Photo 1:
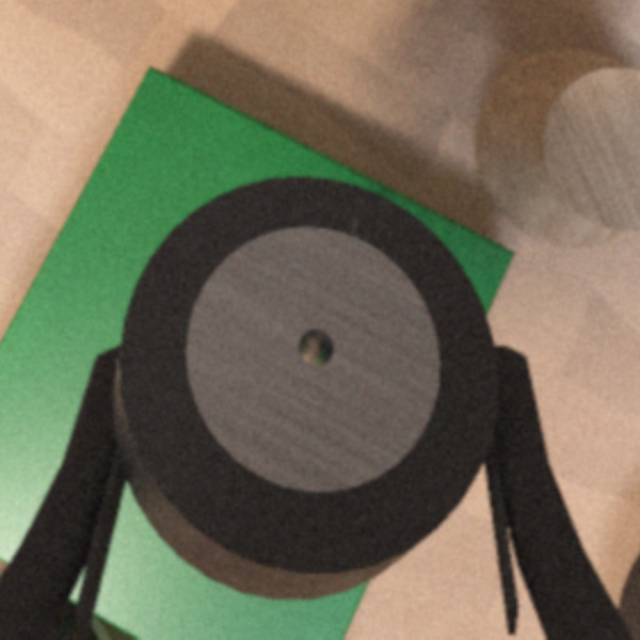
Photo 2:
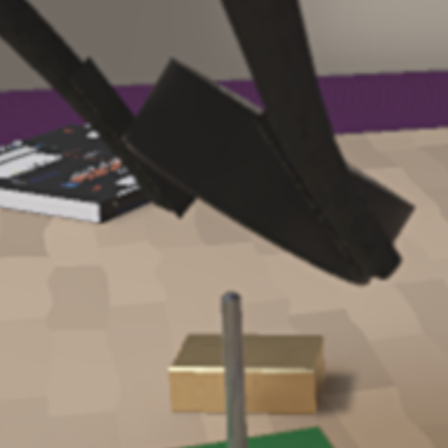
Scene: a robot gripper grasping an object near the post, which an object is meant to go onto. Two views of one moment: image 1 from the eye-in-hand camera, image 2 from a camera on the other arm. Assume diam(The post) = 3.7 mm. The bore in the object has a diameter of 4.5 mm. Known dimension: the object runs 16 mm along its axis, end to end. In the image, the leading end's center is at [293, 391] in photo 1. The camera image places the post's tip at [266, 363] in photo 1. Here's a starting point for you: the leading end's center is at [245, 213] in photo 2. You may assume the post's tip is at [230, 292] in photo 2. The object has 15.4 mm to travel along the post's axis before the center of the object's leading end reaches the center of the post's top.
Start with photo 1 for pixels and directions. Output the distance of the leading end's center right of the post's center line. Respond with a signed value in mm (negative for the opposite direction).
+5

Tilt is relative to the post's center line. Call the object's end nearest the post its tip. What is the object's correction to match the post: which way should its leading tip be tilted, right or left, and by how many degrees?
Right, 13 degrees

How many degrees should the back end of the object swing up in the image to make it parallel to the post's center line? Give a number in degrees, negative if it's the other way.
-32

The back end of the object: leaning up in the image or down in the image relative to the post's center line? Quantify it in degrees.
Up, 32 degrees

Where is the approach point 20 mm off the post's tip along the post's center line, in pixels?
[252, 399]

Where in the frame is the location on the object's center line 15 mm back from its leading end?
[314, 349]

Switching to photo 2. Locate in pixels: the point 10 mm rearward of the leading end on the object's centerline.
[276, 162]

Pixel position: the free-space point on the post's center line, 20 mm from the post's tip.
[225, 181]

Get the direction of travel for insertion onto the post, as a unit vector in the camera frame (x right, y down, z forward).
[0.01, 0.95, 0.32]

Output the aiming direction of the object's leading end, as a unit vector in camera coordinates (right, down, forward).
[-0.52, 0.85, 0.07]

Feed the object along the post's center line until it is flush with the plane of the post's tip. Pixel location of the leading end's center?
[249, 299]

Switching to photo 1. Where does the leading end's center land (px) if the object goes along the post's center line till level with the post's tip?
[299, 364]
